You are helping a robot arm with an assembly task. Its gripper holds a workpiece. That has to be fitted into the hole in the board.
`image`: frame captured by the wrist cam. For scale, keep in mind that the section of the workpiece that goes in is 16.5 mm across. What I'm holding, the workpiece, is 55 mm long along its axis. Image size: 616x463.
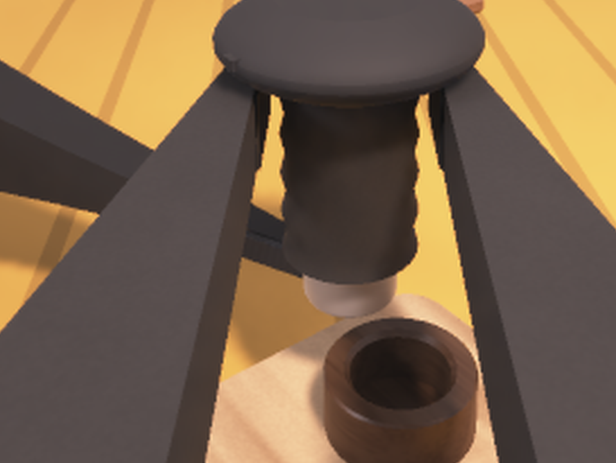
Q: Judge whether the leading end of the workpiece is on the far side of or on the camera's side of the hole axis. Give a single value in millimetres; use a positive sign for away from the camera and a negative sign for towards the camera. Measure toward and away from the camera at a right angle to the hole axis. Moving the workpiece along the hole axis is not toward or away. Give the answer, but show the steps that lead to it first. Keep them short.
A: Lower end at (350, 288), hole at (400, 367)
Gap along the axis ≈ 7.6 mm
Pushed straight in, it lands at (350, 325)
Its miss has a component of 40.8 px away from the camera
Scale that way ≈ 3.98 px/mm
Offset = 40.8 / 3.98 = 10.3 mm
So: 10.3
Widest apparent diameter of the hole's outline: 102 px
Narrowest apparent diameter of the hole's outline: 72 px
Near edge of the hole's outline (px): (401, 405)
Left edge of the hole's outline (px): (349, 366)
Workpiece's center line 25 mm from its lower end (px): (349, 161)
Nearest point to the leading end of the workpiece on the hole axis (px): (400, 328)
